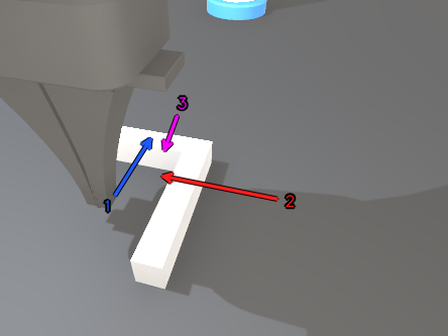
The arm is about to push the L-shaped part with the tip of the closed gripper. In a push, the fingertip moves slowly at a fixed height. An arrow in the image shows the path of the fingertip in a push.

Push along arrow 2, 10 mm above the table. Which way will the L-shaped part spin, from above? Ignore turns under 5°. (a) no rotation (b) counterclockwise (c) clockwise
a
